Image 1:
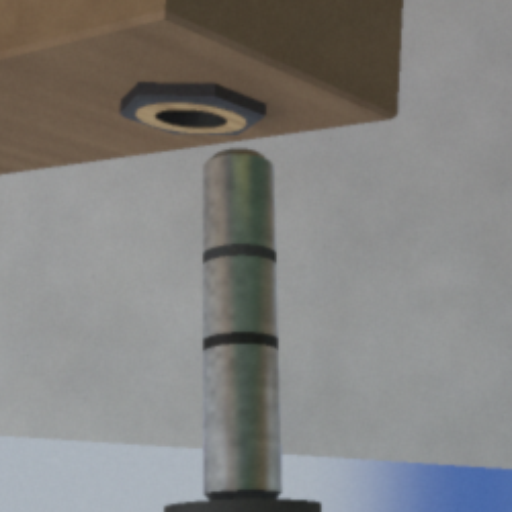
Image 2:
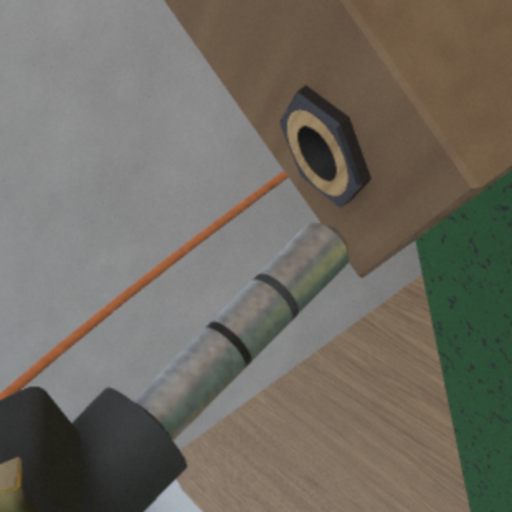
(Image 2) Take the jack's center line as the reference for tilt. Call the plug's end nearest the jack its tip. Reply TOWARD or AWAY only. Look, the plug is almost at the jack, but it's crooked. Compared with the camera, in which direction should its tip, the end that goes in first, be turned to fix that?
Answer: TOWARD
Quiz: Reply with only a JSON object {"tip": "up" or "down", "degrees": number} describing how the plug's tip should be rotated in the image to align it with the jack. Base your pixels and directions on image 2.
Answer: {"tip": "down", "degrees": 9}
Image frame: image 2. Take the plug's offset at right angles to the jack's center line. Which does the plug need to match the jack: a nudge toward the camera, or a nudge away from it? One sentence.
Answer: It needs a nudge away from the camera.
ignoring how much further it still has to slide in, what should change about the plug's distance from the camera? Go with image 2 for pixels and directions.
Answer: make it farther
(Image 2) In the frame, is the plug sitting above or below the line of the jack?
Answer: Below
